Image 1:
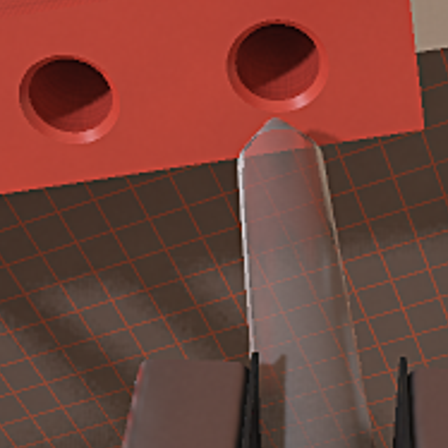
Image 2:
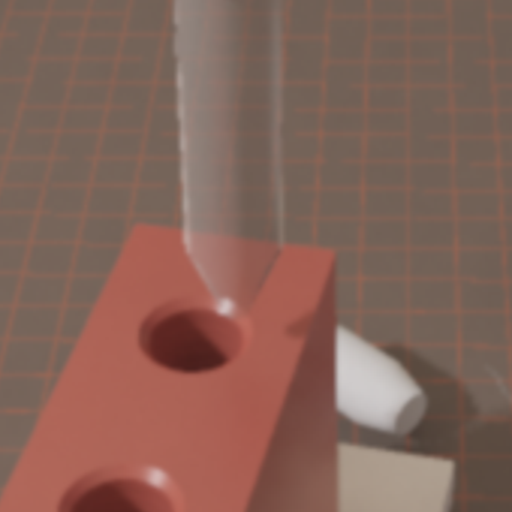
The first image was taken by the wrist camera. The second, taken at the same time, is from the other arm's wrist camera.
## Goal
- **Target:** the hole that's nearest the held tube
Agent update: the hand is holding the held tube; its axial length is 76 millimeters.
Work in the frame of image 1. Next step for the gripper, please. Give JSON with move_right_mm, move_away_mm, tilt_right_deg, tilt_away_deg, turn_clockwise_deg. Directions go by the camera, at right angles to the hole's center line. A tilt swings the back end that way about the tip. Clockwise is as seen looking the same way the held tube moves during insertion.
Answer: {"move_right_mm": 0.3, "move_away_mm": -5.8, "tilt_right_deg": -4, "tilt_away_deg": 0, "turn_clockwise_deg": 0}
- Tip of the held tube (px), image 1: [275, 126]
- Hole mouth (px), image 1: [277, 67]
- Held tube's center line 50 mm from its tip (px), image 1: [308, 387]
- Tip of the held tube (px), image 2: [236, 312]
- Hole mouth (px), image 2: [195, 333]
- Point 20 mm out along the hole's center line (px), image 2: [184, 200]
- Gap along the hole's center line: 0.0055 m
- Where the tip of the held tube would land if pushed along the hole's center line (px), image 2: [238, 347]
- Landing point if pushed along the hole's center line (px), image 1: [275, 105]
